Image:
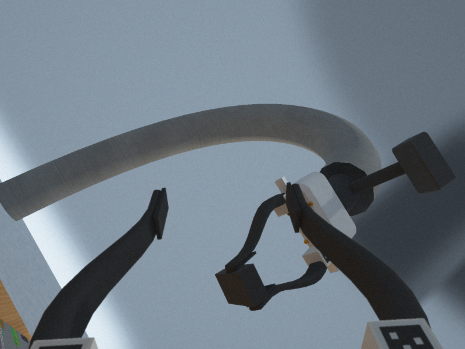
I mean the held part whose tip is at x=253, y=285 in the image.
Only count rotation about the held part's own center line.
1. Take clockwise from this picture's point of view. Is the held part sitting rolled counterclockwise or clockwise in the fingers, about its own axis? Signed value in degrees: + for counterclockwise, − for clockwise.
-6

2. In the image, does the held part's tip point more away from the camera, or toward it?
toward

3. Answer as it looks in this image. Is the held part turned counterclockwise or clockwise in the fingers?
clockwise

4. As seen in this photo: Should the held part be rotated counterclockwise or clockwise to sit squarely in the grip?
counterclockwise
